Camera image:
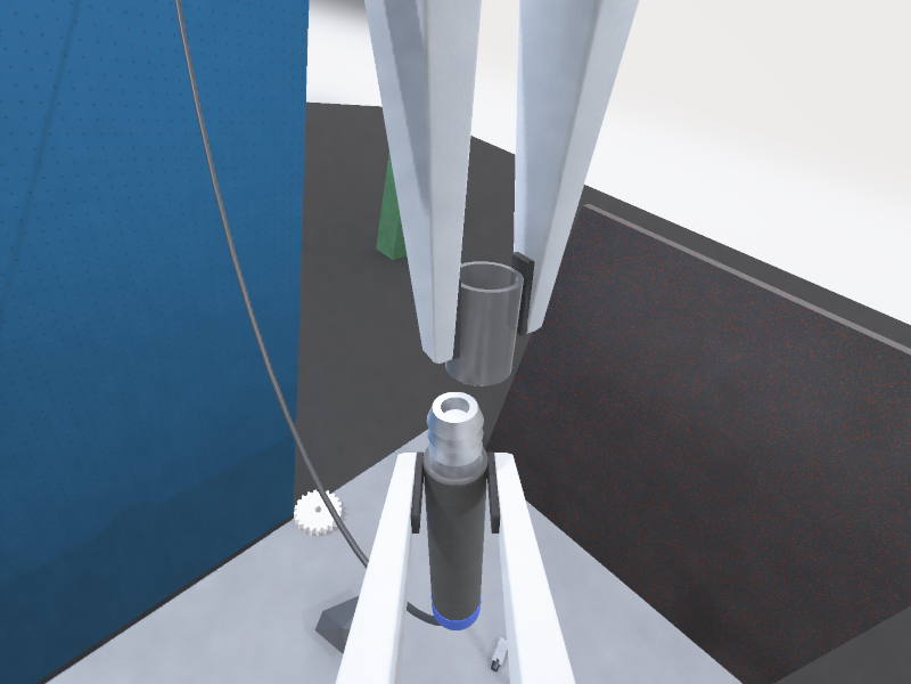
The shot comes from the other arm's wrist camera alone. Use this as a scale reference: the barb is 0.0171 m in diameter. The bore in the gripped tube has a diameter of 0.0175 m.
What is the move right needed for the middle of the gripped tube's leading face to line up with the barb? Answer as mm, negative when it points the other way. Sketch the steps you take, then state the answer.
Leading end at (478, 366), barb at (455, 406)
Gap along the axis ≈ 3.2 mm
Pushed straight on, it lands at (478, 374)
Its miss has a component of 22.3 px right
Scale that way ≈ 3.26 px/mm
Offset = 22.3 / 3.26 = 6.8 mm
So: -6.8

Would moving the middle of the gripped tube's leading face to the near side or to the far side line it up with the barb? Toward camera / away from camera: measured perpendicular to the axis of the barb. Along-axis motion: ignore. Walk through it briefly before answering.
Leading end at (478, 366), barb at (455, 406)
Gap along the axis ≈ 3.2 mm
Pushed straight on, it lands at (478, 374)
Its miss has a component of 32.6 px to the far side
Scale that way ≈ 2.1 px/mm
Offset = 32.6 / 2.1 = 15.5 mm
So: Near side
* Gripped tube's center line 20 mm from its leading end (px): (483, 310)
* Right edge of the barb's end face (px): (477, 407)
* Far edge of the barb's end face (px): (455, 391)
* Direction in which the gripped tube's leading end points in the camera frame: [-0.04, 0.84, 0.53]
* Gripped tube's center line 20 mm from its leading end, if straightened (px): (479, 311)
